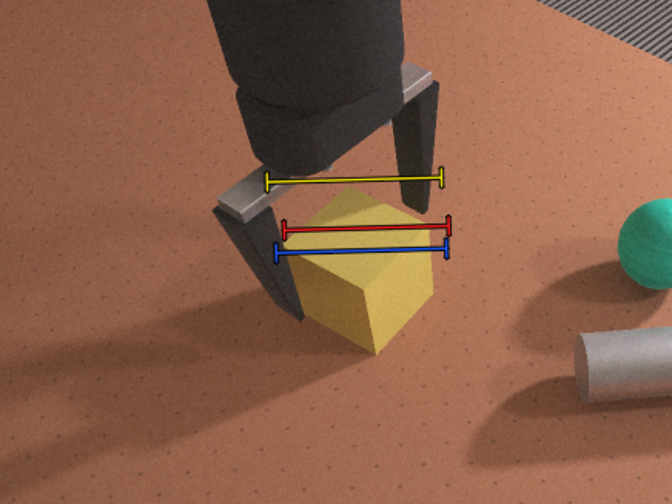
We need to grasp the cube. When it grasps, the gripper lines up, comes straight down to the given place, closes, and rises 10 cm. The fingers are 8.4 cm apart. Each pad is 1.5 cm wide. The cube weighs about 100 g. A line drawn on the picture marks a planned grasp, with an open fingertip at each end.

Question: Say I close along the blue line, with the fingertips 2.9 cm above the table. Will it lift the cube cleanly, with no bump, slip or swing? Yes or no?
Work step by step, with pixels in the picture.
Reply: Open fingertips: [276, 253] and [446, 248]
Way in: clear.
The fingers overlap it by 2.0 cm from their tips.
Width at the pads: 6.1 cm
Once gripped, the pads press on it about 15° from head-on.
Weight: about 100 g
Center of mass: [362, 270], 1.0 cm horizontally from the middle of where it's gripped
The pads can hold that.
Answer: Yes
